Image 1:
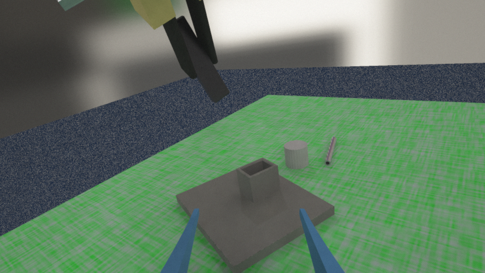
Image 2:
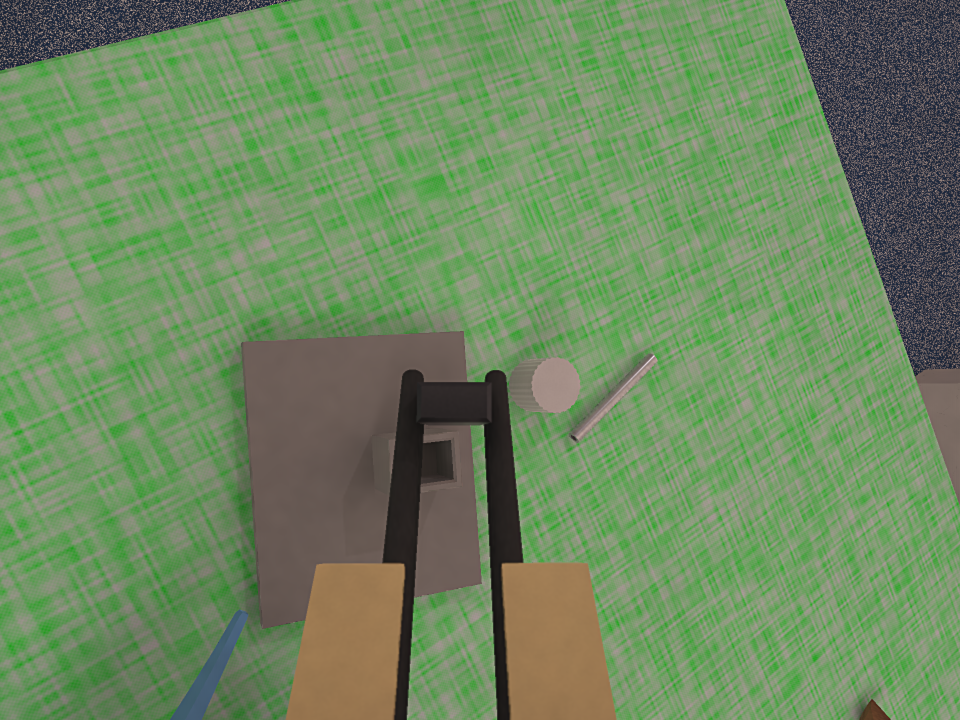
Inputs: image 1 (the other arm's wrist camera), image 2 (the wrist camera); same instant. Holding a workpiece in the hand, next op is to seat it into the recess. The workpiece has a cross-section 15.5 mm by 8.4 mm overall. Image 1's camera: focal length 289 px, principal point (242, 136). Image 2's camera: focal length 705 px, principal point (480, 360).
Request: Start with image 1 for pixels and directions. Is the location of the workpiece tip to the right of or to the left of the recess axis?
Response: Left
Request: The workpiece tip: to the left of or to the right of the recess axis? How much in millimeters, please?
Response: Left, 20.2 mm
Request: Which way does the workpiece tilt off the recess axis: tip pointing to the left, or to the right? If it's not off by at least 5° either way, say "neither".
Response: Right
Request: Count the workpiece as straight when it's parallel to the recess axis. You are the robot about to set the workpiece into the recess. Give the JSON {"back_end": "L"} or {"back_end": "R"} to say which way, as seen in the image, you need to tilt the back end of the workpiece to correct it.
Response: {"back_end": "R"}
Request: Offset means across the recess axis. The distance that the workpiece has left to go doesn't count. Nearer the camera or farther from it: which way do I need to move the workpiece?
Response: Nearer the camera.
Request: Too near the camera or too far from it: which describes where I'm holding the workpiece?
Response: Too far from it.
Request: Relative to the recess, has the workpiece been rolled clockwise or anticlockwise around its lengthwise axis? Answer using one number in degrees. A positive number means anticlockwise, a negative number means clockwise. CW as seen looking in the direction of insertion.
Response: -5
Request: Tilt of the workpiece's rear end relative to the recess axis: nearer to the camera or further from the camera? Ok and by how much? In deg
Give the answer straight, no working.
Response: Nearer, 5°
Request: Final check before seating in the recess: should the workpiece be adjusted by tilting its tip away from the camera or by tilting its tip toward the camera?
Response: It should be adjusted by tilting its tip 5° toward the camera.
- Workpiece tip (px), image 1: (221, 97)
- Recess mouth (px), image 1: (256, 166)
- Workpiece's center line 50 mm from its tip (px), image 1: (188, 44)
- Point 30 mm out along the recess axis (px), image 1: (251, 135)
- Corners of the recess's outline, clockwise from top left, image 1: (240, 168), (261, 159), (272, 165), (250, 175)
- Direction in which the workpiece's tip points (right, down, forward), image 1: [0.48, 0.76, 0.43]
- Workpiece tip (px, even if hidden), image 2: (454, 411)
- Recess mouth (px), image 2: (426, 463)
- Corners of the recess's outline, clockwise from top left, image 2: (396, 446), (451, 440), (454, 479), (399, 487)
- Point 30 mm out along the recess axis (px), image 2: (453, 471)
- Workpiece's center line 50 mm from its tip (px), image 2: (454, 405)
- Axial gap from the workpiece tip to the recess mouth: 62.2 mm
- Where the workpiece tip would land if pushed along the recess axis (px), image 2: (395, 406)
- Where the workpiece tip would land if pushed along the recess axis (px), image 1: (233, 162)
